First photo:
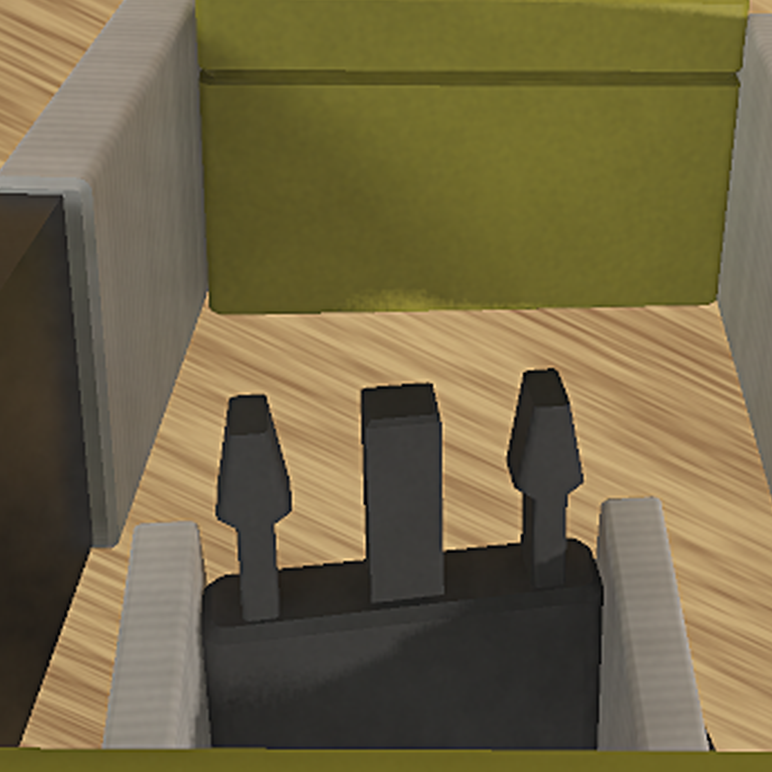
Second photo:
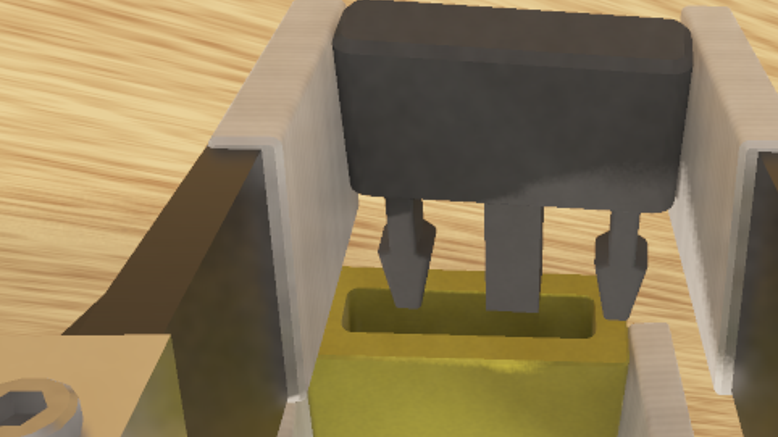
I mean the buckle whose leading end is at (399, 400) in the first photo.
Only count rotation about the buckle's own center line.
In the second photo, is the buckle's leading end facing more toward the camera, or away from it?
Away

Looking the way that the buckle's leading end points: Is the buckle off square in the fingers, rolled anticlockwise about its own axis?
No

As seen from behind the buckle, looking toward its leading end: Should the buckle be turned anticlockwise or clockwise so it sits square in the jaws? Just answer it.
Anticlockwise

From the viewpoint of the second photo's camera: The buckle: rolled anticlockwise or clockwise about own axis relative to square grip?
Clockwise
